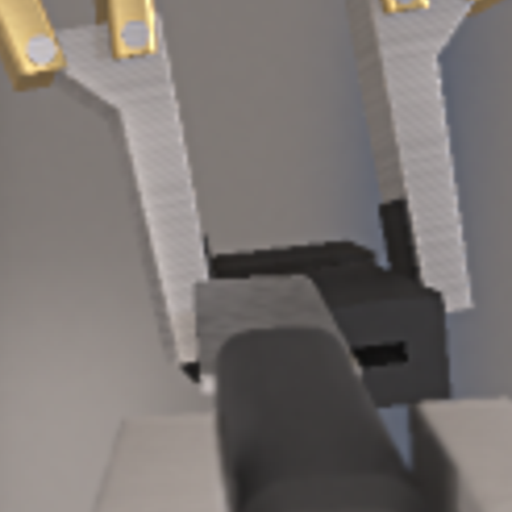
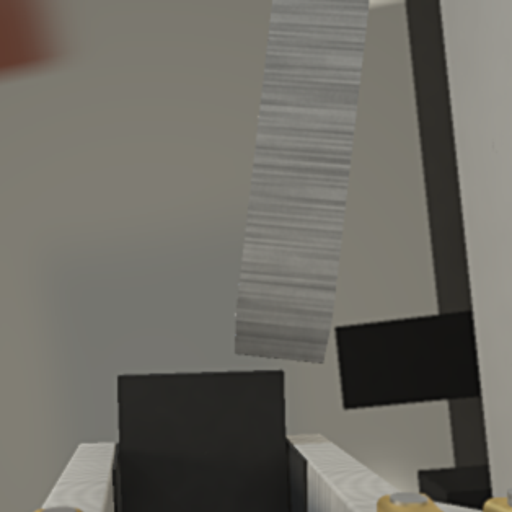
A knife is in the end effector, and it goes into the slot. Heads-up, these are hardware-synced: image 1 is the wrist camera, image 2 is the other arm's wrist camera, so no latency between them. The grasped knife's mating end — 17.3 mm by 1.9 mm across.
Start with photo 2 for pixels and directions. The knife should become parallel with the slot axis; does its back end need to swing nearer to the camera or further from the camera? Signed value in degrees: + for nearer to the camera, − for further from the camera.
1

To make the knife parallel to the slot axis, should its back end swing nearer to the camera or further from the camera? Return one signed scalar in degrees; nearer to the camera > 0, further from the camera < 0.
1

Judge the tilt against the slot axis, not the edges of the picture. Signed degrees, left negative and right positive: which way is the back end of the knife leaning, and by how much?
+8°

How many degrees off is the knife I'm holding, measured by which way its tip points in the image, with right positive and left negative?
-8°

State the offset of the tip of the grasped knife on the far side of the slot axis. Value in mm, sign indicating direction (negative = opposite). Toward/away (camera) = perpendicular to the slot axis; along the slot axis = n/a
-13.1

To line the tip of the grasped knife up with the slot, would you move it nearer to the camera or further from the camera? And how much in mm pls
Further, 13.1 mm

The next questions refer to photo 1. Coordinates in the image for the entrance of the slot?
[347, 359]

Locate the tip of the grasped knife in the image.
[250, 281]

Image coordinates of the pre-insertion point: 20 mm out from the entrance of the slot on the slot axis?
[382, 382]

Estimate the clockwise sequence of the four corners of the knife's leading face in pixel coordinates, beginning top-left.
[196, 280], [303, 275], [303, 281], [196, 286]

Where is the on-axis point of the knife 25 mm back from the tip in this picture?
[258, 308]

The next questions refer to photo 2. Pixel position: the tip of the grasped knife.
[278, 358]

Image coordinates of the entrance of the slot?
[199, 373]

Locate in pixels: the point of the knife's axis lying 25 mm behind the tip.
[294, 222]

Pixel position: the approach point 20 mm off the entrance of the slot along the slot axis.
[196, 275]

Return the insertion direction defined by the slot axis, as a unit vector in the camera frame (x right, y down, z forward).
[0.03, 1.00, 0.00]

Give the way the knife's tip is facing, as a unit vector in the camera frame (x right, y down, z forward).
[-0.12, 0.99, 0.00]

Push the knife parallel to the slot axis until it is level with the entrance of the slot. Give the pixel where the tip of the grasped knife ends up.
[278, 368]

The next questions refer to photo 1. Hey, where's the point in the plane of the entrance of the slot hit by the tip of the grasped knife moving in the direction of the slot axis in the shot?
[247, 279]
